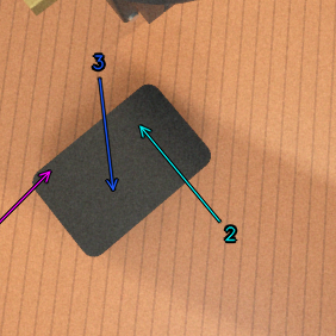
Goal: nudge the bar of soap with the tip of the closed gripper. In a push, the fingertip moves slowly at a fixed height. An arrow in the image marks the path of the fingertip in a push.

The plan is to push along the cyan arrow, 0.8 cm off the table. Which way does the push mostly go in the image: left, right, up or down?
up

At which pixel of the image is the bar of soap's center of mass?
(124, 167)

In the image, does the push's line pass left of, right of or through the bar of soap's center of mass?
Right of it

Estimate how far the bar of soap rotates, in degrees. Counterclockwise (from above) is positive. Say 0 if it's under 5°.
42
